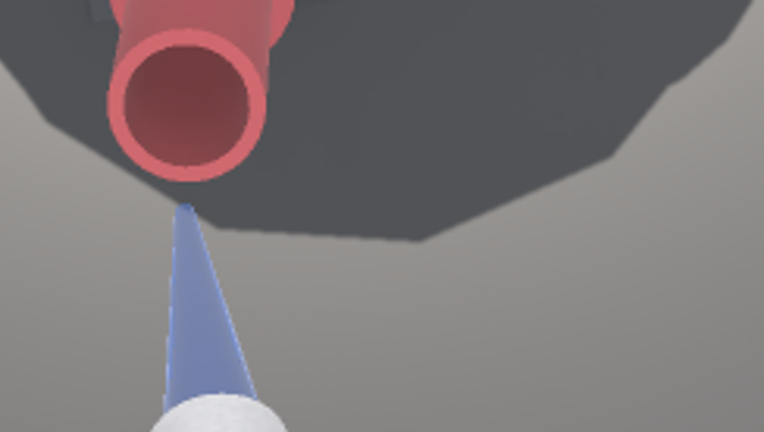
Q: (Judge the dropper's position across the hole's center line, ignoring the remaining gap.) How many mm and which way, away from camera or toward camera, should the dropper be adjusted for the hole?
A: 3.0 mm toward the camera.
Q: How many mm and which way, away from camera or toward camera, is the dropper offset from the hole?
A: 3.0 mm away from the camera.
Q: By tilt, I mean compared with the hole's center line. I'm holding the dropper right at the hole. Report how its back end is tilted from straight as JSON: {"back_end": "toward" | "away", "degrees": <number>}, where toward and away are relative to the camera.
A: {"back_end": "away", "degrees": 8.8}
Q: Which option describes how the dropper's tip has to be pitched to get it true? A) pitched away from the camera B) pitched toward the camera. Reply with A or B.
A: A
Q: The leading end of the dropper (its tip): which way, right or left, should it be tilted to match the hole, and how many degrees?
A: Right, 8.2°
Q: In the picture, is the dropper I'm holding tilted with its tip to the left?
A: Yes
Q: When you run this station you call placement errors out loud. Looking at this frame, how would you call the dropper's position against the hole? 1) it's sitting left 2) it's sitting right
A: 2
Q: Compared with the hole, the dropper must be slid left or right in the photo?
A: Left
